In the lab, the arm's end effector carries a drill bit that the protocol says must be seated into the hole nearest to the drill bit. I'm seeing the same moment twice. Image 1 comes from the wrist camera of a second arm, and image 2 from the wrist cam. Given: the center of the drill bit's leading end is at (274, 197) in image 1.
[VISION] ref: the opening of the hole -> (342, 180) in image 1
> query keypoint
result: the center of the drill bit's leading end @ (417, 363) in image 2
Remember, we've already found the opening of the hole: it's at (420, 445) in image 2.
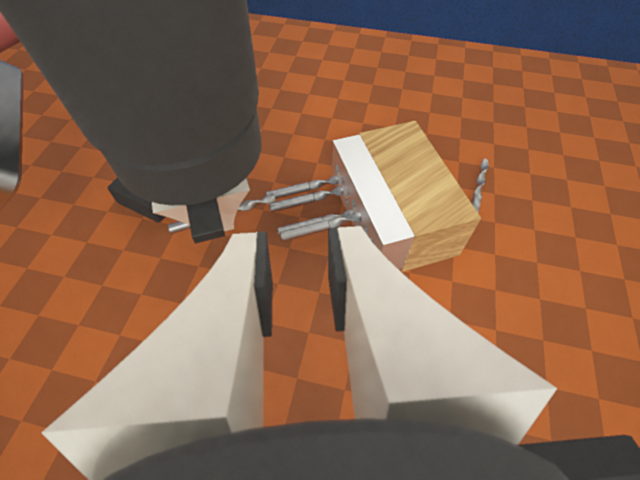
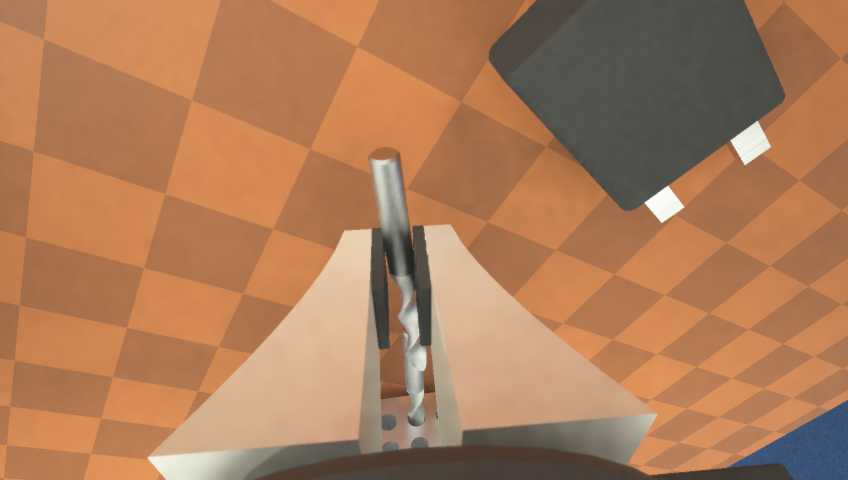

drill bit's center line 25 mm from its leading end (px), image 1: (234, 209)
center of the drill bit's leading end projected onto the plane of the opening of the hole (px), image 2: (420, 443)
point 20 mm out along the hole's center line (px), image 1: (312, 187)
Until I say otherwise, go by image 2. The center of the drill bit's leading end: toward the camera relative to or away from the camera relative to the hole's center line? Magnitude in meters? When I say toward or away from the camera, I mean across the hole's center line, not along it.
0.0009 m away
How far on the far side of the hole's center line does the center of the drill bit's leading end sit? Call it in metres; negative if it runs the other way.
0.0009
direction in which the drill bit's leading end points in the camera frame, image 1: [0.93, -0.31, 0.21]
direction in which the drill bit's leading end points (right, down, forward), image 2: [0.09, 0.76, 0.64]
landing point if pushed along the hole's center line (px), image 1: (342, 181)
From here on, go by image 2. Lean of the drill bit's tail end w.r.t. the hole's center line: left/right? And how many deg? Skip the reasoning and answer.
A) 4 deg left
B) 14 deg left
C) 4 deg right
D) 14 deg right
A
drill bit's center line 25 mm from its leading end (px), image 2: (407, 299)
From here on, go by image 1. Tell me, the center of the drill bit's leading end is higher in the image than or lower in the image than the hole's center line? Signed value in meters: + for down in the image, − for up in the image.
0.0004
